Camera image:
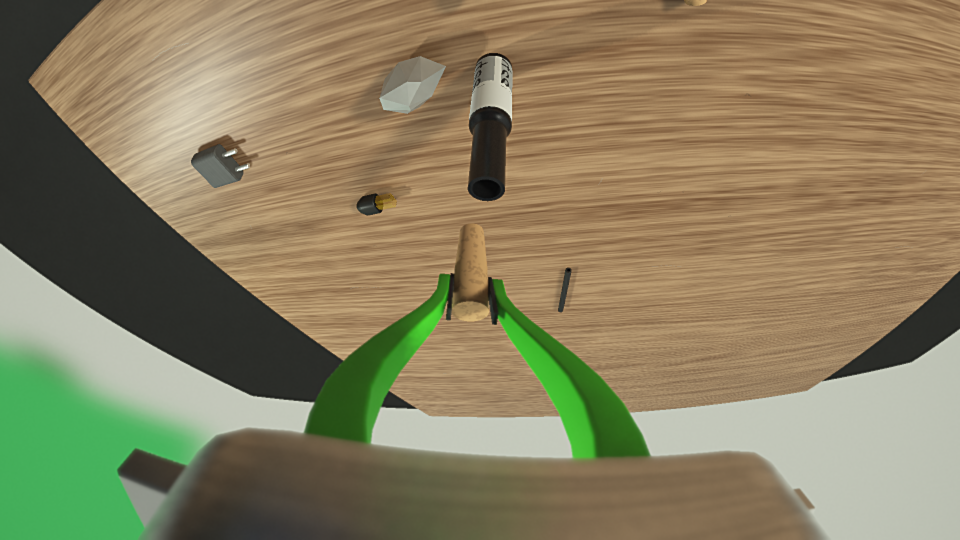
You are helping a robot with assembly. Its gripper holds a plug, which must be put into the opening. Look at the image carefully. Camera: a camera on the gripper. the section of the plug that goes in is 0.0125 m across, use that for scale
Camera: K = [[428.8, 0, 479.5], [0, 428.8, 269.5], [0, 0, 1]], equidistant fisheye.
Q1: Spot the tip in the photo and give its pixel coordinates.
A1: x=471, y=231
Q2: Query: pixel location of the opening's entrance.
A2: x=486, y=189
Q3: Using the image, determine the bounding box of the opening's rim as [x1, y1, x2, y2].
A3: [471, 179, 500, 198]
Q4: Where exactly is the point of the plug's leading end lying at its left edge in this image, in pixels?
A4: x=459, y=231
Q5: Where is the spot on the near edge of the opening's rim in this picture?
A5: x=487, y=179
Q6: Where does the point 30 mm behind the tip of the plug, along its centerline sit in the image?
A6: x=470, y=291
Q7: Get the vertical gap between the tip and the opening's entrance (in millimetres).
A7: 28.8 mm
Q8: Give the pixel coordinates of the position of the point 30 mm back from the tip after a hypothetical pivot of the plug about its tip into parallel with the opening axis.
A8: x=466, y=296
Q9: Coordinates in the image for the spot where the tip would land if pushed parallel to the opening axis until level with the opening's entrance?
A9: x=476, y=180
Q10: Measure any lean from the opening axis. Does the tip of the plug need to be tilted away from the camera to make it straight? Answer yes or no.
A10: no
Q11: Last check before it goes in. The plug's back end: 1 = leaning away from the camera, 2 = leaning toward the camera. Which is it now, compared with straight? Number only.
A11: 2
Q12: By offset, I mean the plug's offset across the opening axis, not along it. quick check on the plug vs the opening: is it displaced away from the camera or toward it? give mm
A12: toward the camera, 5.7 mm
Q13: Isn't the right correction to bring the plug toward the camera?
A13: No
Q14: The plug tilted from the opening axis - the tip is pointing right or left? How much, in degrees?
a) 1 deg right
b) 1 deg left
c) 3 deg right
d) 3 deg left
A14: d
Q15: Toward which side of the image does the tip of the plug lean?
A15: Left
